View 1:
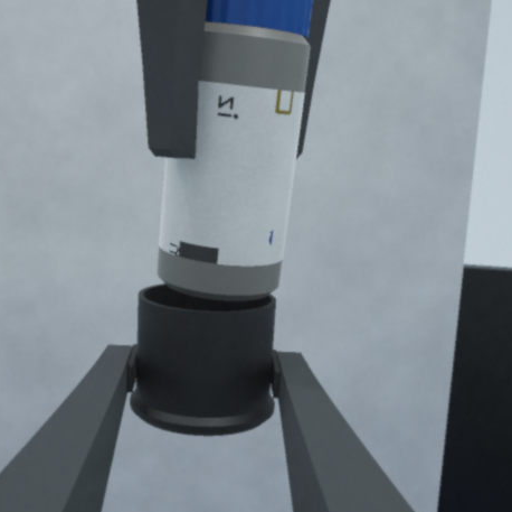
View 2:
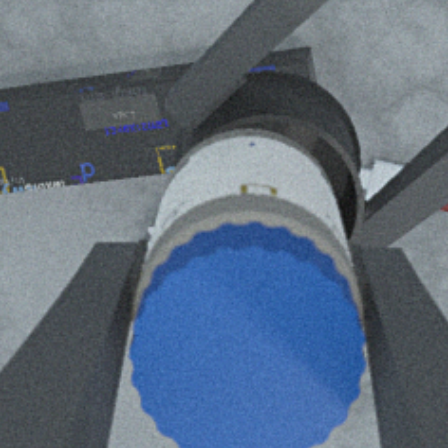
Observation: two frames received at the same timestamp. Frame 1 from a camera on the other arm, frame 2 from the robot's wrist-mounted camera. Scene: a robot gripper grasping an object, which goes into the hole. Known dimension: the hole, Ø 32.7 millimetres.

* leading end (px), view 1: (217, 285)
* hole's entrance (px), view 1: (207, 295)
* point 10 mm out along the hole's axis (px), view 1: (209, 257)
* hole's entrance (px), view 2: (269, 206)
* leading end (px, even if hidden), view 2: (248, 211)
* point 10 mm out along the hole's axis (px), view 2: (269, 225)
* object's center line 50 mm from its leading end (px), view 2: (248, 299)
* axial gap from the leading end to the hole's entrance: 2 mm
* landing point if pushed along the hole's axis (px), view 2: (248, 207)
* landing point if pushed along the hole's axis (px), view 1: (217, 294)
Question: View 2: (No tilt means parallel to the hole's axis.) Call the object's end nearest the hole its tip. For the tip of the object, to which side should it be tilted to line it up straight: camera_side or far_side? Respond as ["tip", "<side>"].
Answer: ["tip", "camera_side"]
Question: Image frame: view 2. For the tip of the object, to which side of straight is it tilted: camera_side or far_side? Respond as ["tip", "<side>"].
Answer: ["tip", "far_side"]
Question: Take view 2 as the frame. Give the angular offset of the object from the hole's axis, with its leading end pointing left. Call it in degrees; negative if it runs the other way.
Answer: 0
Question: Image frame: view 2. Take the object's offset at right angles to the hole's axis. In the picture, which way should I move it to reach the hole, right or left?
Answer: right
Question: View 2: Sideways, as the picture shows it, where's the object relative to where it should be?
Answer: Too far left
